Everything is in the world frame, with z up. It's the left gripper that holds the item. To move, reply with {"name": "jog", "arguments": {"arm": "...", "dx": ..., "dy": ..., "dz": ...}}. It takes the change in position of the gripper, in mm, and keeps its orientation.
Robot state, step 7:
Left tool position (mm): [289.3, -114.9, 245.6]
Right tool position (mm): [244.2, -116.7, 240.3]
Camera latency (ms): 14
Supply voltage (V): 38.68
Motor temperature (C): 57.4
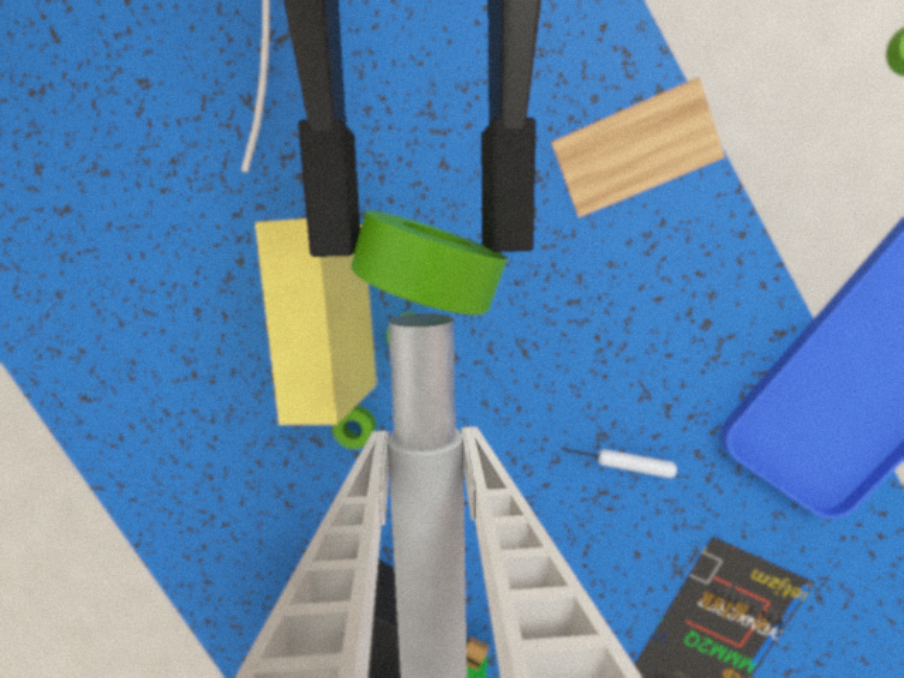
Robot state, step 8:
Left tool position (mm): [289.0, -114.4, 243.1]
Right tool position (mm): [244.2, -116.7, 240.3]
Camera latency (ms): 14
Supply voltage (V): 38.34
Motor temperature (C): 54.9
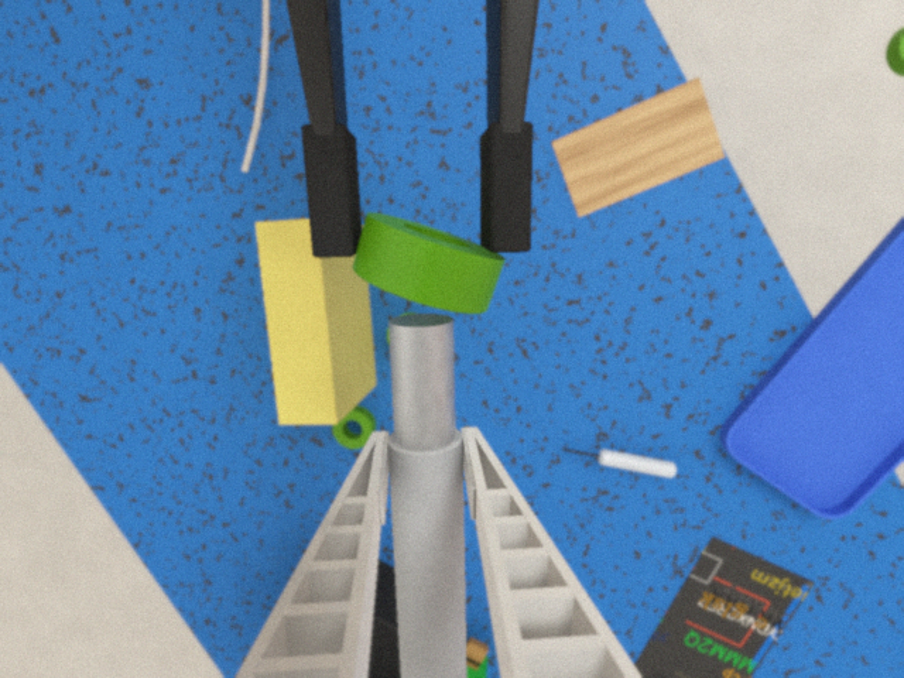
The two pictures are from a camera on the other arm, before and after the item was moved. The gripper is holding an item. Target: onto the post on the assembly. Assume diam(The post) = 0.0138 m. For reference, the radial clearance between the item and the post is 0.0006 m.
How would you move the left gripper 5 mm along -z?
{"name": "jog", "arguments": {"arm": "left", "dx": 0.0, "dy": 0.0, "dz": -5.0}}
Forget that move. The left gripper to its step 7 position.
{"name": "jog", "arguments": {"arm": "left", "dx": 0.3, "dy": -0.5, "dz": 2.5}}
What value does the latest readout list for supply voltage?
38.34 V
